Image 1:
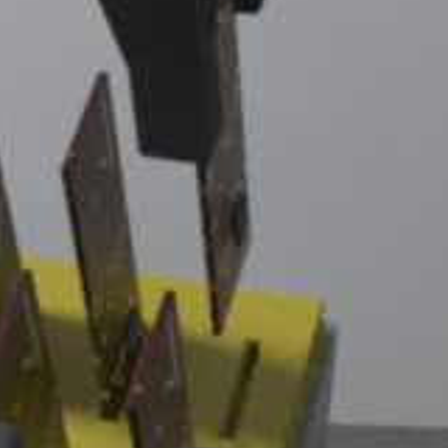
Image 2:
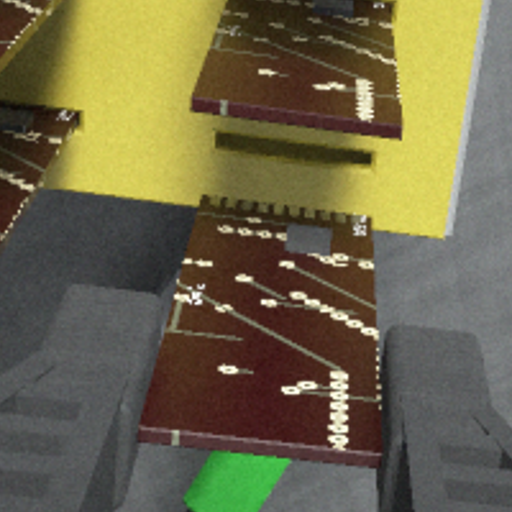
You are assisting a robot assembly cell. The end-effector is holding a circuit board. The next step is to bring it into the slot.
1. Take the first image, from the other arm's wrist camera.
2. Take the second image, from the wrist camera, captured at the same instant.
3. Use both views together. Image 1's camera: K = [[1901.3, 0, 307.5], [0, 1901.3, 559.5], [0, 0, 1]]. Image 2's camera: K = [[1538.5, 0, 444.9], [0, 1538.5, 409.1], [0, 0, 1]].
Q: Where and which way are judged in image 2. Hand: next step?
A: It's lined up and straight, so push it straight in.
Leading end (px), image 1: [232, 287]
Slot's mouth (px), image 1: [240, 387]
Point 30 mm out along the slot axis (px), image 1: [231, 275]
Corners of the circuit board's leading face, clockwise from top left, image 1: [242, 239], [251, 240], [221, 337], [212, 336]
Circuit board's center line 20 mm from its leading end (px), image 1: [225, 203]
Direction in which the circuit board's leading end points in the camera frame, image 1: [0.02, 0.55, 0.83]
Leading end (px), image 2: [286, 210]
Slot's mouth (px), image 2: [293, 151]
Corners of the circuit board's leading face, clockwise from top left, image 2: [202, 193], [371, 216], [370, 227], [200, 205]
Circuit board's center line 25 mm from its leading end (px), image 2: [279, 280]
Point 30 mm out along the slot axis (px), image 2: [285, 219]
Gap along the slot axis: 26.9 mm
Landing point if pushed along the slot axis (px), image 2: [293, 151]
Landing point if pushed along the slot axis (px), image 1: [240, 387]
